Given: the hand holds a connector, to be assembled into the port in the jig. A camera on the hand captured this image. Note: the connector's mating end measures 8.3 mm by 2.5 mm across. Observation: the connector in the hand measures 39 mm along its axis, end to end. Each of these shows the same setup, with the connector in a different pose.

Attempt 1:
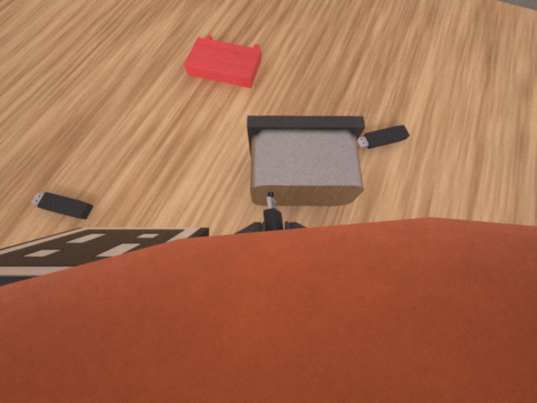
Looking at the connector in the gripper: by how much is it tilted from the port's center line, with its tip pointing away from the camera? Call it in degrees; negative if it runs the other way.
-0.1
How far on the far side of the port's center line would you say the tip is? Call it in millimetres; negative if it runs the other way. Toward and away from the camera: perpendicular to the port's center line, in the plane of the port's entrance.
-8
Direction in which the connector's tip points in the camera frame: [-0.10, -0.93, 0.34]
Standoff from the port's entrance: 5 mm

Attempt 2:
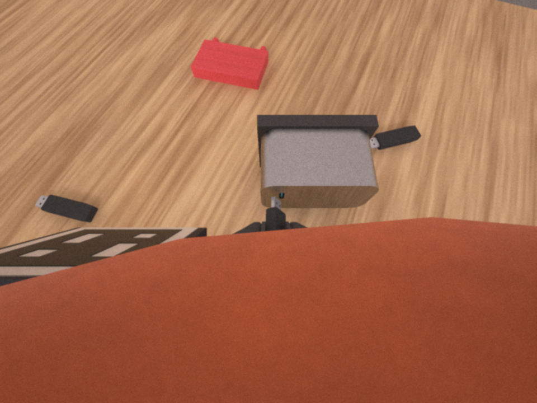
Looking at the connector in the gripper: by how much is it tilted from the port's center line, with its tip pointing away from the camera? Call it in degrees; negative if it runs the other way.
6.3
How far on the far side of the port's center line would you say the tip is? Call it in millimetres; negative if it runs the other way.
-2
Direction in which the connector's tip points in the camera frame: [0.03, -0.89, 0.46]
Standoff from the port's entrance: 3 mm

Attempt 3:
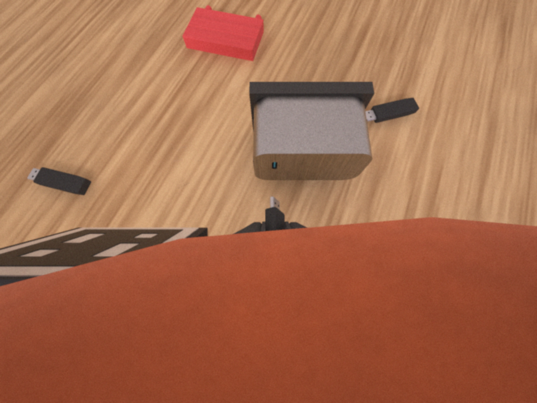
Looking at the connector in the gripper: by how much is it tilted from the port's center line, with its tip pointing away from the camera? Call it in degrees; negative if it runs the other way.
9.9
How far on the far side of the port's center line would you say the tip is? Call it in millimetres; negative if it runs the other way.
5
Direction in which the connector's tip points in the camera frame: [-0.01, -0.88, 0.47]
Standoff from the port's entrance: 18 mm

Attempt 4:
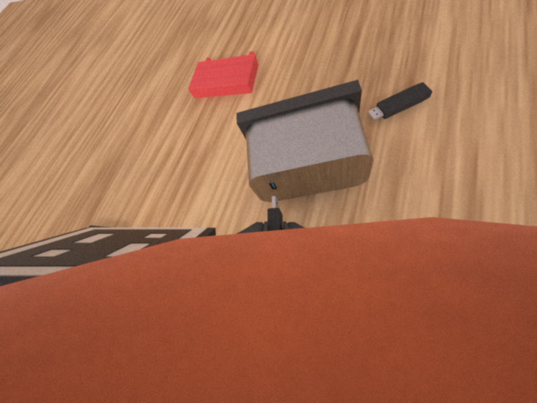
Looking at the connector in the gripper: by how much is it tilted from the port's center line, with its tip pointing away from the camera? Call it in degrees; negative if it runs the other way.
-2.9
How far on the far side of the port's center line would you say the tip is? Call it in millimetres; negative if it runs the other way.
2
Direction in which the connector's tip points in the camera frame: [0.00, -0.93, 0.37]
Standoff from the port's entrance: 7 mm

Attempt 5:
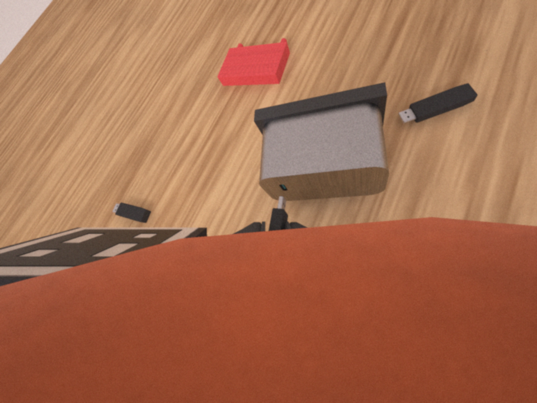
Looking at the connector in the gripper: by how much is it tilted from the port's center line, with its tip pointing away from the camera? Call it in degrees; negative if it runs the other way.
-2.0
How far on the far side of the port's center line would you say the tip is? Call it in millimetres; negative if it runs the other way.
0
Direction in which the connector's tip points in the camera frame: [0.18, -0.93, 0.31]
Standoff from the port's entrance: 6 mm

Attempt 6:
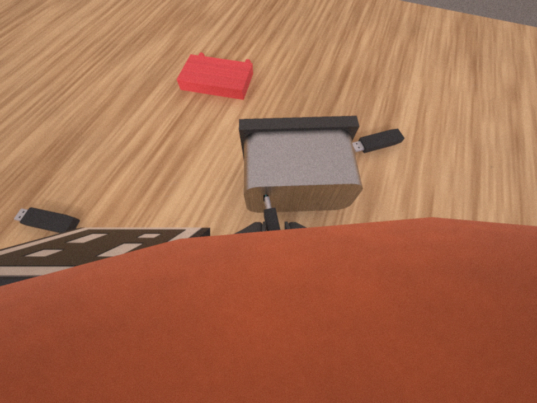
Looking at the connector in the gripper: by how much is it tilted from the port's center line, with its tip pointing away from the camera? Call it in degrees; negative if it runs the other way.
-4.3
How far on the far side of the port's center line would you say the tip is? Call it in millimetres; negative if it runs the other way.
-2
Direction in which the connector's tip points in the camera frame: [-0.20, -0.91, 0.35]
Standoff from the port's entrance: 2 mm

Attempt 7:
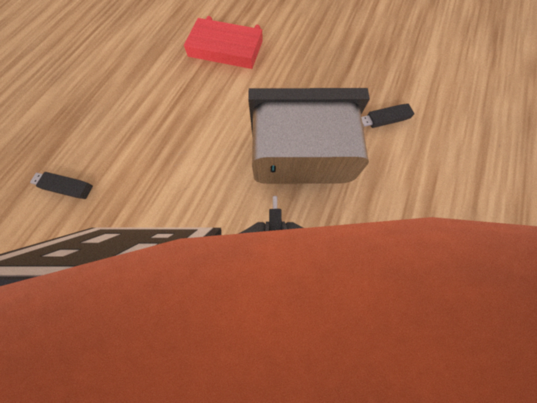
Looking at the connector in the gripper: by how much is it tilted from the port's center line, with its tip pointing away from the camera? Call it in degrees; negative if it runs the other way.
-2.9
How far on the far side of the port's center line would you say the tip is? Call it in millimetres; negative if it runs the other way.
-2
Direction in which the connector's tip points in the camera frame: [-0.01, -0.96, 0.29]
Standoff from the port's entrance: 18 mm
